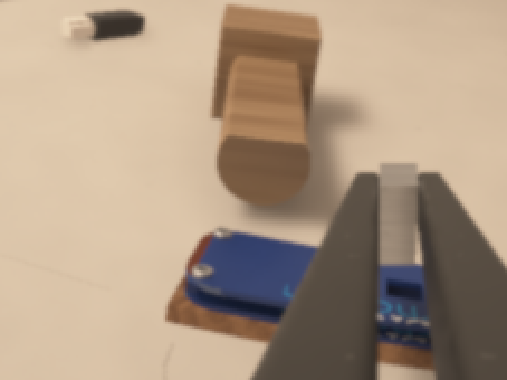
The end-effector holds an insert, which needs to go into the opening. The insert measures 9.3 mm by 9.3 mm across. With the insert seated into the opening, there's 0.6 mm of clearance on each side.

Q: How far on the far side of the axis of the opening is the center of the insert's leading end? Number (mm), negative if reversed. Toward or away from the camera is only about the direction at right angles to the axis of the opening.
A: -8.9

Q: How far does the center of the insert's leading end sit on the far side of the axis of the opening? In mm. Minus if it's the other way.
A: -8.9

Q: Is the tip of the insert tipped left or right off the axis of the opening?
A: Right

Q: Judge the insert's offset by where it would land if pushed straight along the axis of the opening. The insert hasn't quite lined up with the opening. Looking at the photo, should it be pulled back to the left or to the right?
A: It should be pulled back to the right.

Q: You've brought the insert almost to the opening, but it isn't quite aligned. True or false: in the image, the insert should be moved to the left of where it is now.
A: False

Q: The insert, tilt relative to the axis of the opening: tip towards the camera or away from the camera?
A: Away

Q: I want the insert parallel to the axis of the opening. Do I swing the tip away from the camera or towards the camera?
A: Towards

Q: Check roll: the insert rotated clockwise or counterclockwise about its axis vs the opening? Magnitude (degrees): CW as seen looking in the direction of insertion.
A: Unclear from this view: probably between 8 degrees clockwise and 22 degrees counterclockwise. A closer look or another angle would help.

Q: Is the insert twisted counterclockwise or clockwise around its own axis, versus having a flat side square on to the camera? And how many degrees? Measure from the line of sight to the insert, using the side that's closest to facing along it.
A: Can't tell exactly from this view: probably between 4 degrees clockwise and 26 degrees counterclockwise. I'd look again from closer, or from another side.
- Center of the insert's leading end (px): [397, 253]
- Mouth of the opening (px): [404, 289]
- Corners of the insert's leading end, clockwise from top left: [379, 241], [414, 241], [415, 265], [379, 265]
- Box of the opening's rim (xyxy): [386, 278, 423, 301]
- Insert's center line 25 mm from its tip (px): [398, 176]
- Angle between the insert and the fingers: 70 degrees
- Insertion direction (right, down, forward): [-0.18, 0.96, 0.20]
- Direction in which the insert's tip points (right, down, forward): [0.00, 0.88, 0.48]
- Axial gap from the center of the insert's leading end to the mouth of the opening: 14.6 mm
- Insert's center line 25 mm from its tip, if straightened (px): [415, 164]
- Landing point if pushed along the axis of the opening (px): [387, 300]
